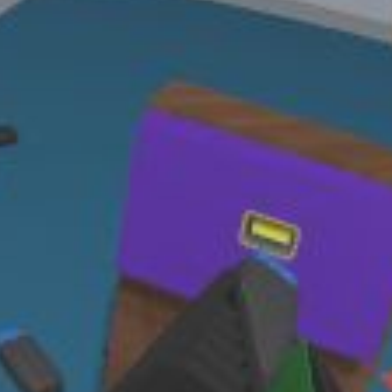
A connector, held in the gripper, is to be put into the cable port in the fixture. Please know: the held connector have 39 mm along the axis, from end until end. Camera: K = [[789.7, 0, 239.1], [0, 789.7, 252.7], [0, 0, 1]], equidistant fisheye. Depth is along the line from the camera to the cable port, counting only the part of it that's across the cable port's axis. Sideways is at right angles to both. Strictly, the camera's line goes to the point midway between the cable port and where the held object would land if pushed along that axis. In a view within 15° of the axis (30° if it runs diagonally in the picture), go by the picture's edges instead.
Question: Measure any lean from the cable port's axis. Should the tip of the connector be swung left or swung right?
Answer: It should be swung right.

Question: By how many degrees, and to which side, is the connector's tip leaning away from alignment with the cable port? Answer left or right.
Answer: 6.8 degrees, left

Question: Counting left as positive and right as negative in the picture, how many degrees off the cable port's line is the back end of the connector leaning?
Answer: -6.8°

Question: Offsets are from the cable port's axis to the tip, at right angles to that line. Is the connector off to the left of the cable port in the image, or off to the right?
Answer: It's off to the right.

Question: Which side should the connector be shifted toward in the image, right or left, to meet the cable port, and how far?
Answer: Left, 4.4 mm

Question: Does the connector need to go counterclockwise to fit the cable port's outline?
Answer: Yes

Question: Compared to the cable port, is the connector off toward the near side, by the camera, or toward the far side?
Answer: Toward the far side, 1.5 mm.
